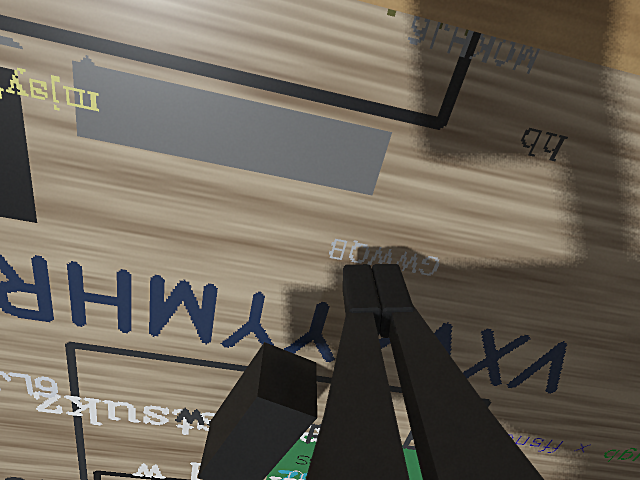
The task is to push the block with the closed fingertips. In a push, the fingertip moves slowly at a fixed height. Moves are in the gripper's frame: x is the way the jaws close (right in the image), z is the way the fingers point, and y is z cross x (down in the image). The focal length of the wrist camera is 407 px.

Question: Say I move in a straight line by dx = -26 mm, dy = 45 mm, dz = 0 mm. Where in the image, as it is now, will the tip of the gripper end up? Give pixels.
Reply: (284, 389)

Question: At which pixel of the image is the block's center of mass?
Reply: (257, 419)

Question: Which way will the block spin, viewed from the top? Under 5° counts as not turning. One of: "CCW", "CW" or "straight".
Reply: straight

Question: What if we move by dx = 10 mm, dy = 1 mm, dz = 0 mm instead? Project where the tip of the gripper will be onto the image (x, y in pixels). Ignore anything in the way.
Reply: (404, 279)

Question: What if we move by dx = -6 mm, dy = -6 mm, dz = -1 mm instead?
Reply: (349, 262)
